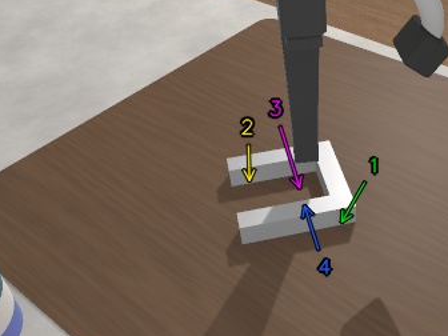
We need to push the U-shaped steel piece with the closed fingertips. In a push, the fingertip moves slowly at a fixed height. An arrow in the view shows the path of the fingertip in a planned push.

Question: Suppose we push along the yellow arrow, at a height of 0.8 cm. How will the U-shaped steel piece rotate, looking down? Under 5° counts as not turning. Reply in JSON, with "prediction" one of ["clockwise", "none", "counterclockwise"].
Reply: {"prediction": "counterclockwise"}
